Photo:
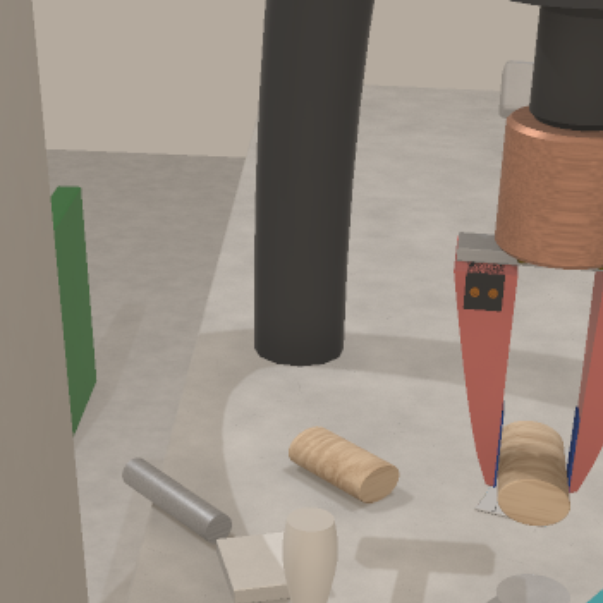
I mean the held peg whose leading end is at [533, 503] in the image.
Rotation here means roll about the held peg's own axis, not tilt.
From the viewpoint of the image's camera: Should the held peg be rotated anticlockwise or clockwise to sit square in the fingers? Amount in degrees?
anticlockwise, 9°

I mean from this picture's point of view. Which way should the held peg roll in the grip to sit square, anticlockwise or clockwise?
anticlockwise

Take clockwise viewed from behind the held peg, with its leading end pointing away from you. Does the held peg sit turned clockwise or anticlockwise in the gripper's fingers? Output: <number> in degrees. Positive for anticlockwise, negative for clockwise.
+9

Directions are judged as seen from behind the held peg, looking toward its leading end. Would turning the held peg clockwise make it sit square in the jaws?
yes
